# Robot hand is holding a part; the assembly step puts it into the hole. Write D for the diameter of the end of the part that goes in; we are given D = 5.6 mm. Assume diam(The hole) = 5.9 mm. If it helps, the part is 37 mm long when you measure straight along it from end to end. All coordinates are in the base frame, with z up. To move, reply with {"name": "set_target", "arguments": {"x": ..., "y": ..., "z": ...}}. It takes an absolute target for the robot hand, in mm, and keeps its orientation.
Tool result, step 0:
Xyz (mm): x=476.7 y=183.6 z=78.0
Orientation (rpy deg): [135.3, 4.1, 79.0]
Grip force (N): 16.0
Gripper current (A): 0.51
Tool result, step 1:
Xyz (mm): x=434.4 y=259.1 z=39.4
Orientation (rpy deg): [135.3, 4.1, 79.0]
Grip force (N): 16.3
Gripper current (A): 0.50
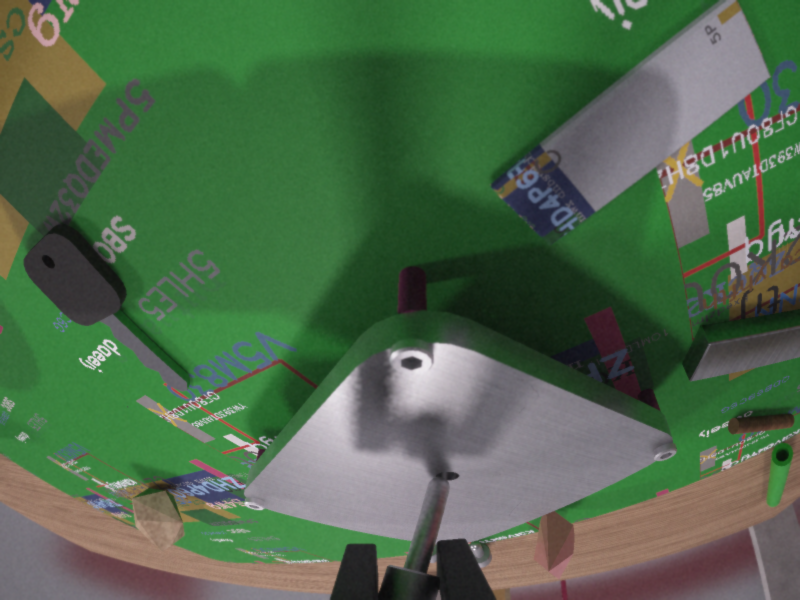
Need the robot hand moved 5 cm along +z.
{"name": "set_target", "arguments": {"x": 434.4, "y": 259.1, "z": 89.4}}
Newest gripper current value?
0.50 A
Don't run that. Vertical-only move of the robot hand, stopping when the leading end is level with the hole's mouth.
{"name": "set_target", "arguments": {"x": 434.4, "y": 259.1, "z": 39.1}}
